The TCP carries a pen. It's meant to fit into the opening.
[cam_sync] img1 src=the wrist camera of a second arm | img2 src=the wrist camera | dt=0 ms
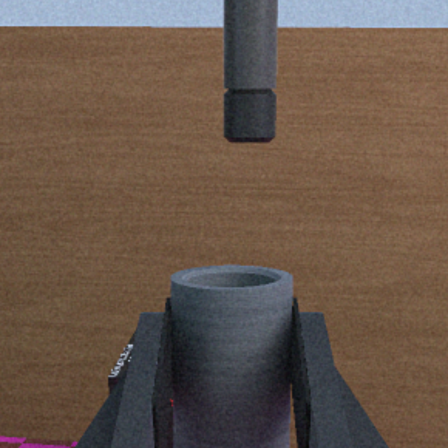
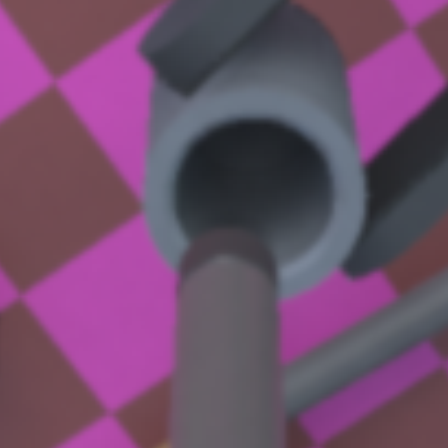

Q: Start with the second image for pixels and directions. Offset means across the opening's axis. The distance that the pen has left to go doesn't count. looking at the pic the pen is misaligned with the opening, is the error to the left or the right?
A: to the left
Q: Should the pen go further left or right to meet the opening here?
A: right
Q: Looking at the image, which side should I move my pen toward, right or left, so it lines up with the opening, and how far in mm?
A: Right, 2.8 mm
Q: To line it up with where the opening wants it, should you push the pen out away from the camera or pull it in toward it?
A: Push out
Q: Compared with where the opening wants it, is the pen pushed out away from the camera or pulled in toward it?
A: Pulled in
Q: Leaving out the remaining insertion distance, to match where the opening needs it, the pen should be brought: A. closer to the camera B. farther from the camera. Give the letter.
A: B
